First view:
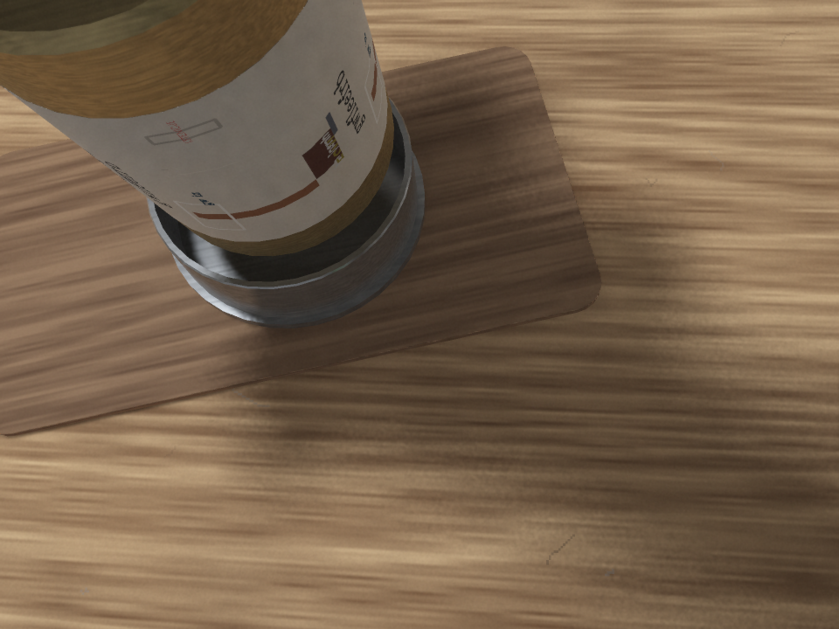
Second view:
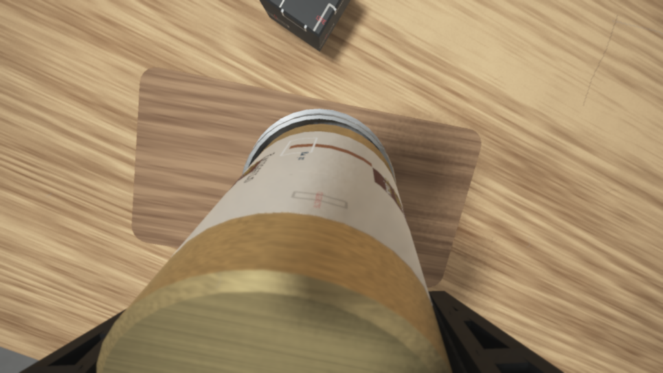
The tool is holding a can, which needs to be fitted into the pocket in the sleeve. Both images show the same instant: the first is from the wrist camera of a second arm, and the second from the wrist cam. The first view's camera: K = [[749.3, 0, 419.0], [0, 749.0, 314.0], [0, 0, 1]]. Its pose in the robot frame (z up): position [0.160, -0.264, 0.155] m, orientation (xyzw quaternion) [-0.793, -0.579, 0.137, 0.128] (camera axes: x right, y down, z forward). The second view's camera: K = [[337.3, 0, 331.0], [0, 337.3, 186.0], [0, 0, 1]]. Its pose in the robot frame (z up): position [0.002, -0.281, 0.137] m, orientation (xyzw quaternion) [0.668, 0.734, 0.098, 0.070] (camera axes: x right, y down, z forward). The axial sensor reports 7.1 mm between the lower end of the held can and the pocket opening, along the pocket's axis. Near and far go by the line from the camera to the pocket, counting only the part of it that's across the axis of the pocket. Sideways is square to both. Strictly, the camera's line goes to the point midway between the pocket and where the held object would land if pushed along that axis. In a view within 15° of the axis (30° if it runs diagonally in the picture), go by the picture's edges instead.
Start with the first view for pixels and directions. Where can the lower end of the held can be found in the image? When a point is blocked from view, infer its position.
[274, 141]
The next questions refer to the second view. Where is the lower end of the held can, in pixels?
[322, 194]
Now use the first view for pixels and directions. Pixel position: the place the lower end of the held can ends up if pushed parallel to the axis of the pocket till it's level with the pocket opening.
[281, 156]
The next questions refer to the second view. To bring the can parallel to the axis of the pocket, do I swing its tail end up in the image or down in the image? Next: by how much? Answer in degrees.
up, 9°
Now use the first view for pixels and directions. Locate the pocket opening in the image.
[277, 164]
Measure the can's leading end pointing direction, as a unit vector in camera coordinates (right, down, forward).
[0.09, 0.19, 0.98]
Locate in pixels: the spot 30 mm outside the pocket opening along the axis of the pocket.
[244, 91]
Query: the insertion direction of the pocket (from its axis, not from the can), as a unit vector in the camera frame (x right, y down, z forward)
[0.07, 0.36, 0.93]
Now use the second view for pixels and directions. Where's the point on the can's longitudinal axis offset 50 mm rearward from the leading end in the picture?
[308, 262]
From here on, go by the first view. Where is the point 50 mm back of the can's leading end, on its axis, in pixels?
[200, 32]
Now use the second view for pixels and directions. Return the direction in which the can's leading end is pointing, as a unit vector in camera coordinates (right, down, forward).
[0.06, -0.39, 0.92]
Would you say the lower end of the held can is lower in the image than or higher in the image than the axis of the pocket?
higher
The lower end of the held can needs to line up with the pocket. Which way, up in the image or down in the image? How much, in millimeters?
down, 2 mm
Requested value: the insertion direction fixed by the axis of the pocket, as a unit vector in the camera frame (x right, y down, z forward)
[-0.03, -0.24, 0.97]
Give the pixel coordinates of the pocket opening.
[318, 194]
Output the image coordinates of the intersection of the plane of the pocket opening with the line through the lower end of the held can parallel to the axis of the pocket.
[322, 190]
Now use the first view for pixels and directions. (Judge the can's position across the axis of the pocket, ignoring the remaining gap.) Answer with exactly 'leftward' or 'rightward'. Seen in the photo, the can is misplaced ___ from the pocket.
rightward
